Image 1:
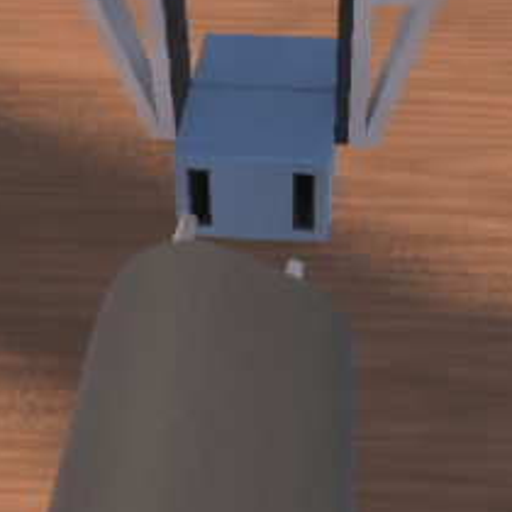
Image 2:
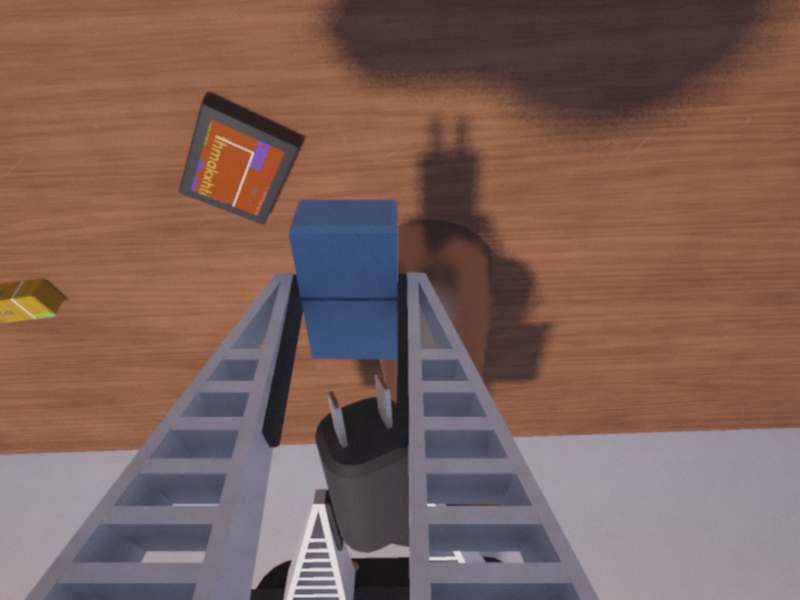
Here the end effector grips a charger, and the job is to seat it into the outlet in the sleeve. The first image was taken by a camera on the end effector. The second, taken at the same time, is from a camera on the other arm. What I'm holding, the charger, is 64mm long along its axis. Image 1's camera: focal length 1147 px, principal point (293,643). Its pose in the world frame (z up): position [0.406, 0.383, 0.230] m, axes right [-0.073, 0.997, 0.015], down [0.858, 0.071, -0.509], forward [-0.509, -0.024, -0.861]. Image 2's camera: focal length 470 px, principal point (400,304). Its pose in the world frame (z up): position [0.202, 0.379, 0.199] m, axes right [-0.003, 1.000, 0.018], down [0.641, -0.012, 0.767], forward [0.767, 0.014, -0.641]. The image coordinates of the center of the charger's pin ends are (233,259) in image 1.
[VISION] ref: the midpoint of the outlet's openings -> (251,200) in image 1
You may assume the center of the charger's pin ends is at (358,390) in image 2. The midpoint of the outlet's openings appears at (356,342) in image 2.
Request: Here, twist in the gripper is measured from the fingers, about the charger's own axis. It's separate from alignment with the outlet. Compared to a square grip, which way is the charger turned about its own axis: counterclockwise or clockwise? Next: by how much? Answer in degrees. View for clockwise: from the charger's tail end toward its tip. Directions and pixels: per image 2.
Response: clockwise, 24°
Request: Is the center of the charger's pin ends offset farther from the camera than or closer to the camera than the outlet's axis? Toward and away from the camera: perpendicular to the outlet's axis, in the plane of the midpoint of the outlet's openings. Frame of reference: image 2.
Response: closer
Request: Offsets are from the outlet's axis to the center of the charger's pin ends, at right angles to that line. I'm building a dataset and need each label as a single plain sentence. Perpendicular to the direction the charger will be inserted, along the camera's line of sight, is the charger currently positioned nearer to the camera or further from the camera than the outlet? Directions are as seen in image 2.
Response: It is positioned nearer to the camera.
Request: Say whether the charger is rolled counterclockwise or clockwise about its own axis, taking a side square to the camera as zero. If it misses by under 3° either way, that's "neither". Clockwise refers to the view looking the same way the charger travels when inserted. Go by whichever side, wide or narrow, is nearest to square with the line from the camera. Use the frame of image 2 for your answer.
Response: clockwise
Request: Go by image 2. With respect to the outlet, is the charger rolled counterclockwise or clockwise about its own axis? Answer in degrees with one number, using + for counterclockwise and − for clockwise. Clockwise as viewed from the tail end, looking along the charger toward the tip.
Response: -24
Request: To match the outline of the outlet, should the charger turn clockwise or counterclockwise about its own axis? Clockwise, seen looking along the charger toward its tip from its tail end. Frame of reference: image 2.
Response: counterclockwise
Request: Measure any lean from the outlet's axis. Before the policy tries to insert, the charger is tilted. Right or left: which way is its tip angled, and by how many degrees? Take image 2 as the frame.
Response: Left, 2 degrees
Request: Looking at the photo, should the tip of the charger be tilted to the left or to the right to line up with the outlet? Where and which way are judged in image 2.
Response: To the right.
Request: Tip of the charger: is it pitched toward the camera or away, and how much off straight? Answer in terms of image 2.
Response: Away, 2°
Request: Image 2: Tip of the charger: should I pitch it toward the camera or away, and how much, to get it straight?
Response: Toward, 2°
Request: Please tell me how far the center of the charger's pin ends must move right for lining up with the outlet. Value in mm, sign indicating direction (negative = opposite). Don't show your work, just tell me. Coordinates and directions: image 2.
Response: 1
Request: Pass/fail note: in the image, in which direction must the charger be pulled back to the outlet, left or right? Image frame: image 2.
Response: Right
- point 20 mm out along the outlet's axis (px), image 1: (234,296)
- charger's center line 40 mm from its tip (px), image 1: (204,499)
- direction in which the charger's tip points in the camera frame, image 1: [0.03, -0.76, 0.65]
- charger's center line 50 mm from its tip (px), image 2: (373,493)
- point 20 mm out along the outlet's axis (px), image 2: (361,396)
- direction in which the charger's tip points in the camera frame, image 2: [-0.04, -0.77, -0.64]
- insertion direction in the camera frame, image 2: [0.00, -0.75, -0.67]
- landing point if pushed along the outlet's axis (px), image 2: (354,347)
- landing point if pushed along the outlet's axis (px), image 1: (247,187)
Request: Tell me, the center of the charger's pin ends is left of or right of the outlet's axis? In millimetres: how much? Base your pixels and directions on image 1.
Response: left, 1 mm
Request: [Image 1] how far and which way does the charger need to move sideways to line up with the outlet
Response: 1 mm right
